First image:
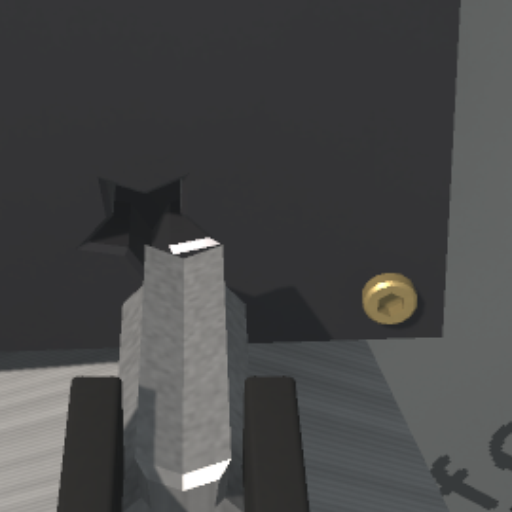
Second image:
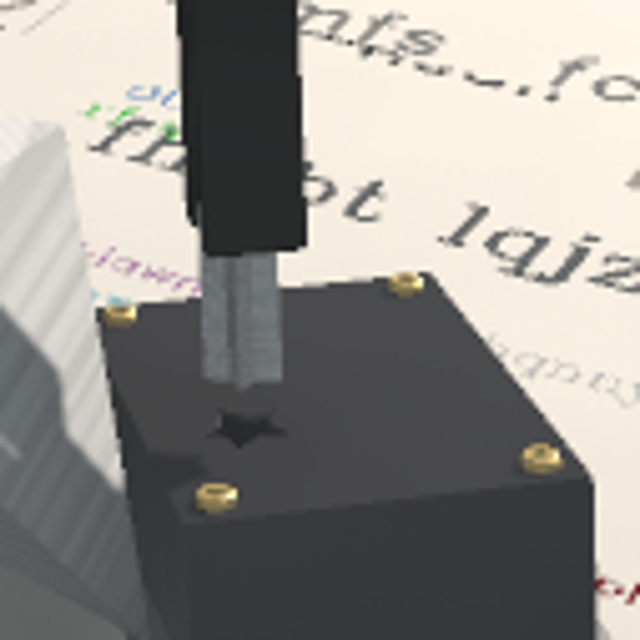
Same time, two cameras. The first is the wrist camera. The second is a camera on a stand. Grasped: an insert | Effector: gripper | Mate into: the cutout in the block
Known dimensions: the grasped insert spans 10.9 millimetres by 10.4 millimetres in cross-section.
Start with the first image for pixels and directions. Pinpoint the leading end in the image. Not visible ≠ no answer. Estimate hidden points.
(184, 282)
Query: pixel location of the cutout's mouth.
(147, 227)
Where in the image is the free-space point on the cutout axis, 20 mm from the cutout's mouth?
(140, 371)
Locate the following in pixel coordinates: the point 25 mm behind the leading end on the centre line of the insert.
(183, 499)
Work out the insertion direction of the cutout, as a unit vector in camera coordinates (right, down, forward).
[0.00, -0.43, 0.90]
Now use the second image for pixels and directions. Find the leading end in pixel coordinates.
(245, 378)
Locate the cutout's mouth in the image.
(242, 427)
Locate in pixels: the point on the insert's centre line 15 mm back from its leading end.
(240, 275)
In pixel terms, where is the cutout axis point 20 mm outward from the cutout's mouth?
(236, 290)
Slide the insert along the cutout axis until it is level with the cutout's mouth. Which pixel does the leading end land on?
(248, 437)
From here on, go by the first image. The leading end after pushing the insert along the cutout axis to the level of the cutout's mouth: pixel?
(184, 226)
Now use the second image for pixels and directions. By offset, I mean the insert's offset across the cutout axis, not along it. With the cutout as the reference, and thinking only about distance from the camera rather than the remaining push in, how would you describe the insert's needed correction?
Further from the camera
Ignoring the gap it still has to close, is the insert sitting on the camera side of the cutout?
Yes
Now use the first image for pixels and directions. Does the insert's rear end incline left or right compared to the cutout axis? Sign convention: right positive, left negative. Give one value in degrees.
0
